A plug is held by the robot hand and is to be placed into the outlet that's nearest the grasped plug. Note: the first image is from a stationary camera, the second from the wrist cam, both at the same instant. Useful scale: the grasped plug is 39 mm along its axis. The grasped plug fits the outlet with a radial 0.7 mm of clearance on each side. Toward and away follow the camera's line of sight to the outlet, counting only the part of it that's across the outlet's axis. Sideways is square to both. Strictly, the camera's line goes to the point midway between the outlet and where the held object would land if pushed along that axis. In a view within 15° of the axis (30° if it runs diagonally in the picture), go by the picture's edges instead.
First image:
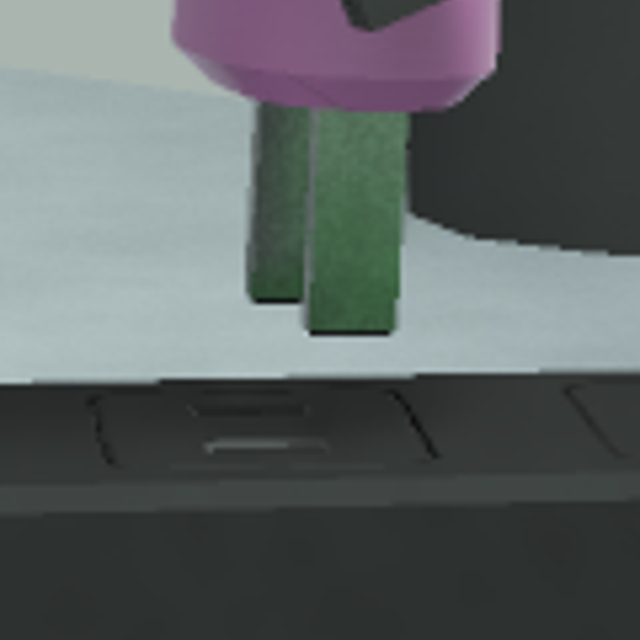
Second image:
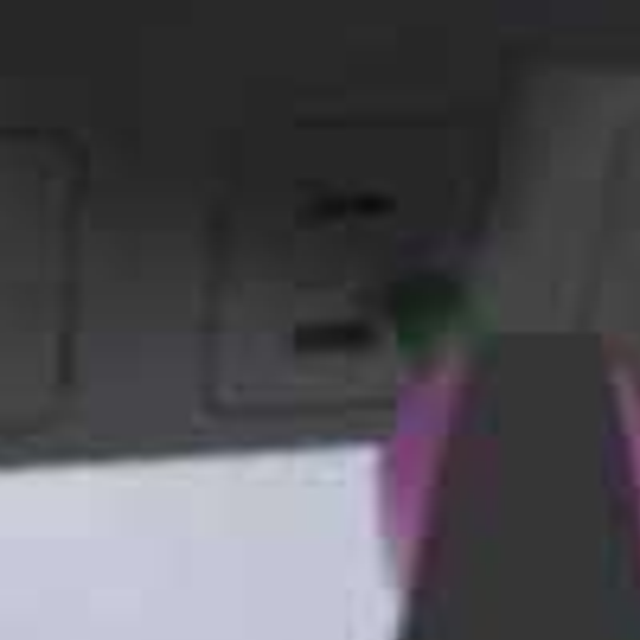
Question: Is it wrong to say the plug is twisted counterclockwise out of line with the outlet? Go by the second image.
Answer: No

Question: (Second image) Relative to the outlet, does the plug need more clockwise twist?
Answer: Yes.

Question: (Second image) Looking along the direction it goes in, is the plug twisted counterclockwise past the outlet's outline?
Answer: Yes.

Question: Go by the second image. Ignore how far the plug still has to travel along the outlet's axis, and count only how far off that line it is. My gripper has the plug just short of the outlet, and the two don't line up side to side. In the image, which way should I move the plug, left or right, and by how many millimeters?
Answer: Left, 2.0 mm

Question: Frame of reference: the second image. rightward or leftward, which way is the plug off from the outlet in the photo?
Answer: rightward

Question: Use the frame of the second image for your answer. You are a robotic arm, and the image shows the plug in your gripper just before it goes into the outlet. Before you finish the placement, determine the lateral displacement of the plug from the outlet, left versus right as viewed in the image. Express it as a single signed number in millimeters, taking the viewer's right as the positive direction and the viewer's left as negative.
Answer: +2.0 mm

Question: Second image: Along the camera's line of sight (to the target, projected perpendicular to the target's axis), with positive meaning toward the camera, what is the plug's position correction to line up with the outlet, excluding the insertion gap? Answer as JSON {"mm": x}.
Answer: {"mm": 4.3}

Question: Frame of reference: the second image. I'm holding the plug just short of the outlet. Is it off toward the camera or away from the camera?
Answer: It's off away from the camera.

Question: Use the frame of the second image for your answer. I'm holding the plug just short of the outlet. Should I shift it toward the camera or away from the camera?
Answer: I should shift it toward the camera.

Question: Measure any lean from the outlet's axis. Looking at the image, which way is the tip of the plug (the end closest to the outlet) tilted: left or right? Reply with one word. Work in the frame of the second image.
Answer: left
